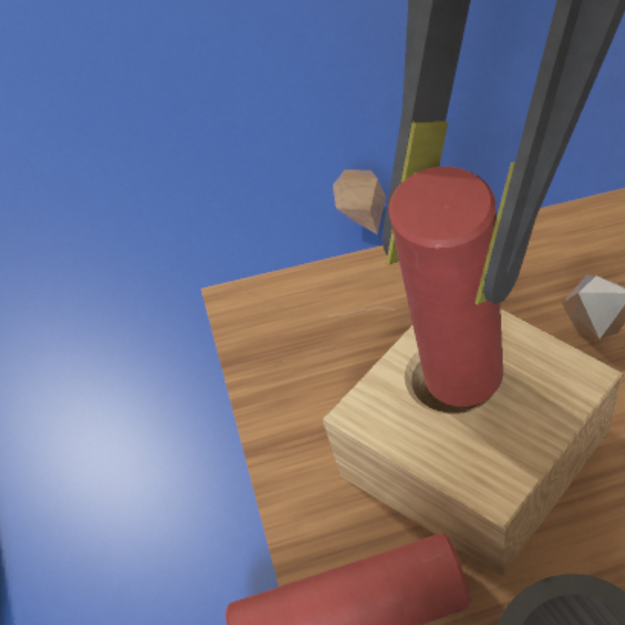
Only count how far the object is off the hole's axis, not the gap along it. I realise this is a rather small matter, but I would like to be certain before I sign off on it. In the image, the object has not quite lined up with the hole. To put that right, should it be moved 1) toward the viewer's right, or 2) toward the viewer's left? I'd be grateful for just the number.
2
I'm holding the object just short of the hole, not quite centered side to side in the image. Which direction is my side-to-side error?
Rightward.
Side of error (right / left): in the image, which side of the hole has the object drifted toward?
Right
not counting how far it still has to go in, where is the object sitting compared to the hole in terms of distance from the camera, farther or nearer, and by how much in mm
nearer, 2.6 mm
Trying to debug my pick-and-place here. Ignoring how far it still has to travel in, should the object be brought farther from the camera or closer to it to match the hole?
Farther
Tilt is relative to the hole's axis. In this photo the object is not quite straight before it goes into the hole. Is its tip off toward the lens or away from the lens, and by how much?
Away from the lens, 4°
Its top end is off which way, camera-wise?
Toward the camera.
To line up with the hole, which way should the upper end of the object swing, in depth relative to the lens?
Away from the lens
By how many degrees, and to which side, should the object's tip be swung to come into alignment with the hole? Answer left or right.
3 degrees, left
